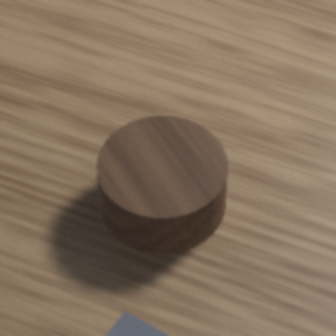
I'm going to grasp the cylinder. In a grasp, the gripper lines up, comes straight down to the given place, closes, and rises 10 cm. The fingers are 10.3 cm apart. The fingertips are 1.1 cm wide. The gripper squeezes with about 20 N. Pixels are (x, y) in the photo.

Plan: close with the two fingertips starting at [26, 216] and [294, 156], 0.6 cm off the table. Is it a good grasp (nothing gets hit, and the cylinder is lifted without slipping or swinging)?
Yes
